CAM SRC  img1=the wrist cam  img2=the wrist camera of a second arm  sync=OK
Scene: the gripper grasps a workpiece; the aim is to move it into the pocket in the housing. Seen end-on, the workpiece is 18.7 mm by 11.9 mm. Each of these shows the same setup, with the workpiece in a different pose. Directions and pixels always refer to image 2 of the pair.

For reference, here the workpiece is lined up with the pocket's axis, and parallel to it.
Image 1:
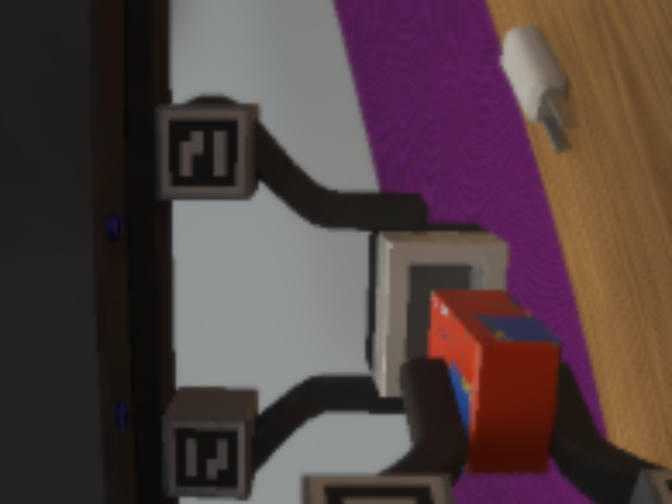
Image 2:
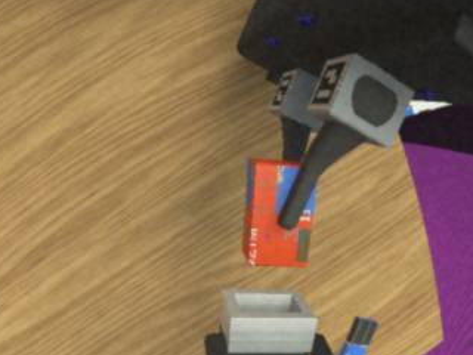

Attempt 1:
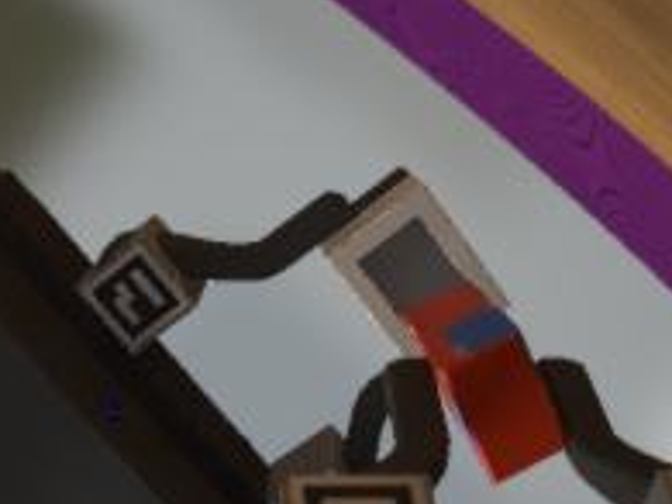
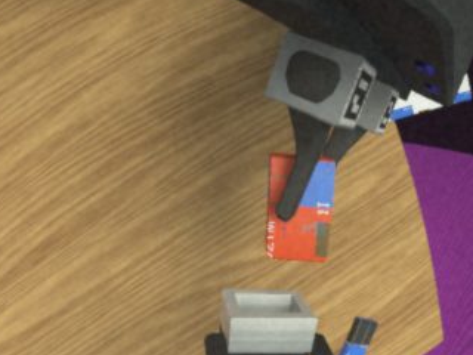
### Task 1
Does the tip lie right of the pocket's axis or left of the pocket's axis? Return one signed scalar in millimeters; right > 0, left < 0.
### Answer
+6.6

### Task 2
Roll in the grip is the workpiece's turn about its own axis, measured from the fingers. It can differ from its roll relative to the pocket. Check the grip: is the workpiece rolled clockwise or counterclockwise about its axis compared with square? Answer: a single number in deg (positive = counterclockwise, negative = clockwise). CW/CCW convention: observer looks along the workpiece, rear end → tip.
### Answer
+28

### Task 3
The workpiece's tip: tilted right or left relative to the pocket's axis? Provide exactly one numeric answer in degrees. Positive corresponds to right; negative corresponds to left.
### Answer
+2

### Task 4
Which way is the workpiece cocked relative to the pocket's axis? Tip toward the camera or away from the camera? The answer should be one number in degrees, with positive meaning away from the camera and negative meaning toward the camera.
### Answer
-1

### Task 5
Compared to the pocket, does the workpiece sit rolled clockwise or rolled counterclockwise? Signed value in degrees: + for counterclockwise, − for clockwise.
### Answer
-11

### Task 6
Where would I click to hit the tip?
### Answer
[294, 255]

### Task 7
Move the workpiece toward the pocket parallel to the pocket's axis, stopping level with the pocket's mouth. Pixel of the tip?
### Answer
[287, 304]
